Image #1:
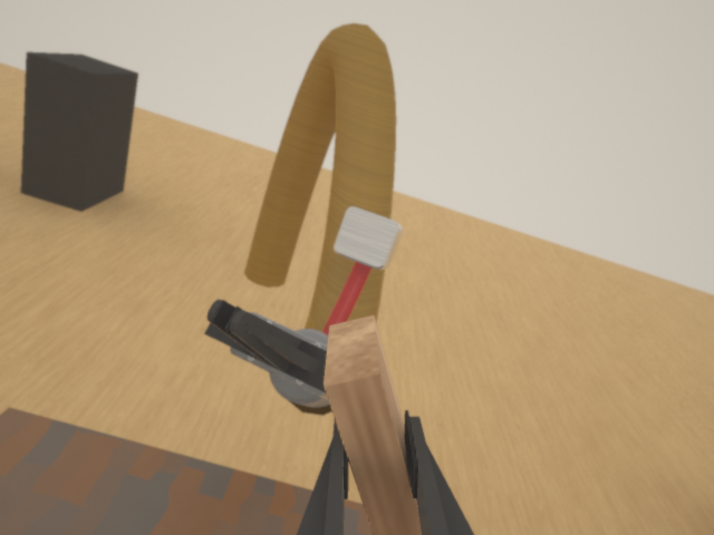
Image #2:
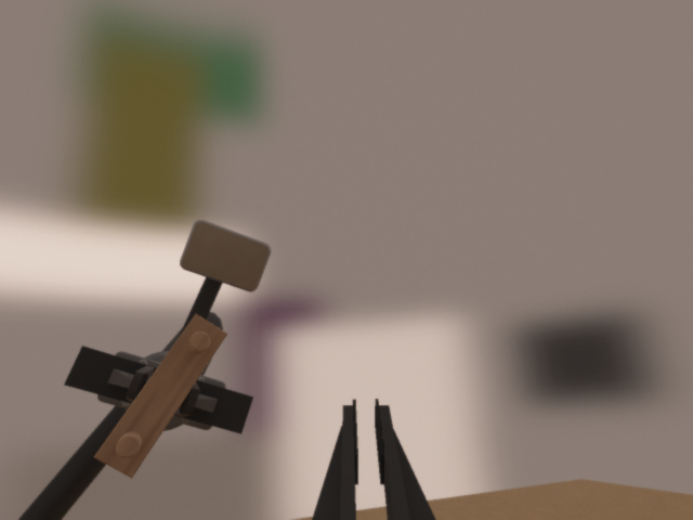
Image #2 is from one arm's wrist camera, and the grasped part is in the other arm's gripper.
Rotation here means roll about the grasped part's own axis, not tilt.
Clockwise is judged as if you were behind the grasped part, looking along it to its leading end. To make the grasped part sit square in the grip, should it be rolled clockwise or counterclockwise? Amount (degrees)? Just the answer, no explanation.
14° clockwise
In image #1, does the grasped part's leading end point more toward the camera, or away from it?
Away
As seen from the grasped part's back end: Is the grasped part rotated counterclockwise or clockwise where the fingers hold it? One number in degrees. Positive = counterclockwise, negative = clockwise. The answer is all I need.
+14
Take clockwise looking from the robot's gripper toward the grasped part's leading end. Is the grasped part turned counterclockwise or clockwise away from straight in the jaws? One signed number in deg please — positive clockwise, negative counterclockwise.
-14
